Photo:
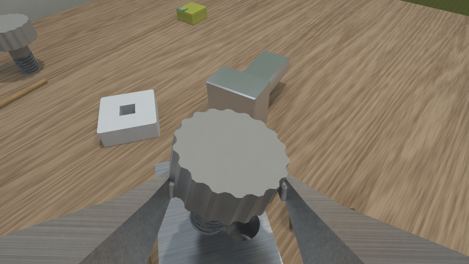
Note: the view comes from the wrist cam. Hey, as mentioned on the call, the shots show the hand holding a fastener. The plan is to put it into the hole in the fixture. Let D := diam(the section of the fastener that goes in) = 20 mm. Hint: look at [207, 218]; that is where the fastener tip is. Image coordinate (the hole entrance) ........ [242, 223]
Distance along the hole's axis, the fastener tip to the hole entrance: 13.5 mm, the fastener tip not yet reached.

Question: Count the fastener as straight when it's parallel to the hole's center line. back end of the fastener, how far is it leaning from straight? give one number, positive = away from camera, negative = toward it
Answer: +1.8°

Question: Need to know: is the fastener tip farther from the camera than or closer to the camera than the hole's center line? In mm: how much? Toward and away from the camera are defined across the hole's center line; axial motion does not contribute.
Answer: 2 mm closer

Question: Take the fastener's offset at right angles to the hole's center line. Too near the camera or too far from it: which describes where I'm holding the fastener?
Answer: Too near the camera.

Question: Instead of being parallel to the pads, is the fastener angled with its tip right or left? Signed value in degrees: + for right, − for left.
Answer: -12.5

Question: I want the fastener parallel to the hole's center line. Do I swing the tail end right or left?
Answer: left

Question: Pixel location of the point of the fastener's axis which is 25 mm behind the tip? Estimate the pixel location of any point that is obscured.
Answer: [217, 190]

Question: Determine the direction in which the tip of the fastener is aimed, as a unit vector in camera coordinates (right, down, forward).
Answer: [-0.25, 0.72, 0.65]

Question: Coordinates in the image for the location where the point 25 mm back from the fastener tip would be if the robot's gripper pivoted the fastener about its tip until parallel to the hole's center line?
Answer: [203, 192]

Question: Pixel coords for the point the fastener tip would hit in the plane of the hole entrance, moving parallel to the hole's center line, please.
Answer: [209, 229]

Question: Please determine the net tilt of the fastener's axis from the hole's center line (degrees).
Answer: 15.5
